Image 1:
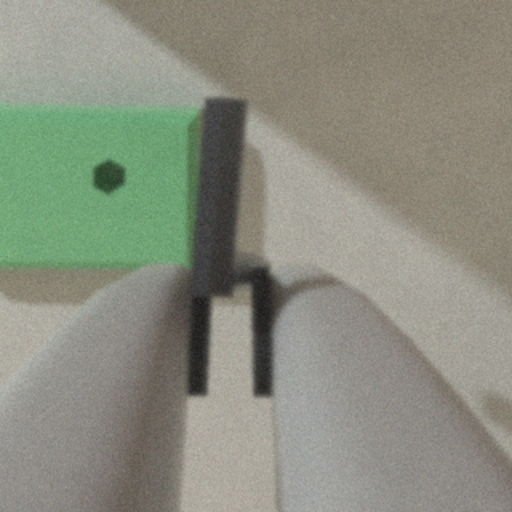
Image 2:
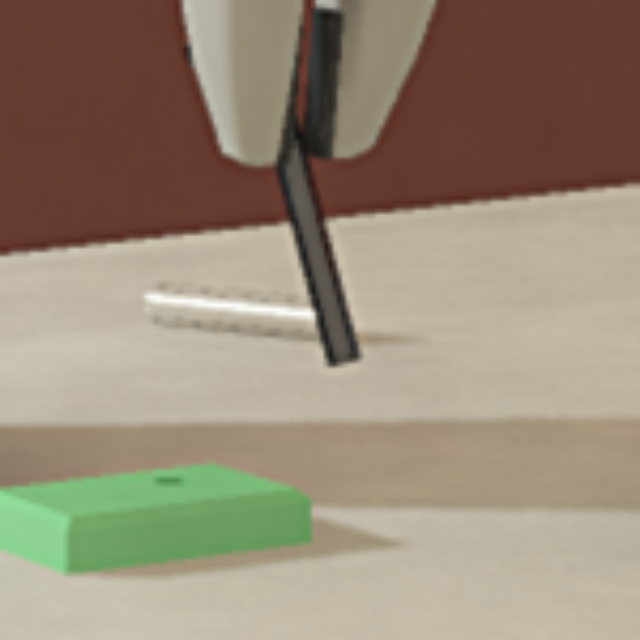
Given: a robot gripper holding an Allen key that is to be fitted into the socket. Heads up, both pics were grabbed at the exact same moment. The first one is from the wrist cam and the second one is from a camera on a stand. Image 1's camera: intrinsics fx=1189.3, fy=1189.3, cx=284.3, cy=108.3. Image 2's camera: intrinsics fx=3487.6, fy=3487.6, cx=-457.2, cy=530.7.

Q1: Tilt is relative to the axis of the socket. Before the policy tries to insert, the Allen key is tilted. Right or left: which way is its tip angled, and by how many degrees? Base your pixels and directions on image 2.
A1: Right, 14.7 degrees

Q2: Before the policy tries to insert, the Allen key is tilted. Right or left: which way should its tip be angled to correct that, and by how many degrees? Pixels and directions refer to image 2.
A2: Left, 14.7 degrees

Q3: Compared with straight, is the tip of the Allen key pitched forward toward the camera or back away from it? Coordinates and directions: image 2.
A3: The tip is pitched forward toward the camera.

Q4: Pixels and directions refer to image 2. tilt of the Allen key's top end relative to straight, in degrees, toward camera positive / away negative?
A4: -11.6°

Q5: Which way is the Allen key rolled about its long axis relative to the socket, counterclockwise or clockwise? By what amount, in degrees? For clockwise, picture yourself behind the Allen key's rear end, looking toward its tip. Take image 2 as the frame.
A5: Clockwise, 2.7 degrees
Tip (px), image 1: (256, 270)
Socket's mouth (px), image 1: (109, 177)
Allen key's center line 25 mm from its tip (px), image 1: (237, 271)
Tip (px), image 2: (345, 364)
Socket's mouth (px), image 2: (171, 481)
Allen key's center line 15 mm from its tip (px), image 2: (316, 257)
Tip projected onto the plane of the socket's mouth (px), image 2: (344, 476)
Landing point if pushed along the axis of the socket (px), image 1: (254, 239)

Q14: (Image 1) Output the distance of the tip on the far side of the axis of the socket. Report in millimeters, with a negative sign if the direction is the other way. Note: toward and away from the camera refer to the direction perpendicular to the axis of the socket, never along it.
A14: 5.5

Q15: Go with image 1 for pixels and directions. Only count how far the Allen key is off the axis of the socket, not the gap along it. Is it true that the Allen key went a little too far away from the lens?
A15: Yes

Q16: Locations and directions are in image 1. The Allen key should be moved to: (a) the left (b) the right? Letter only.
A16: a
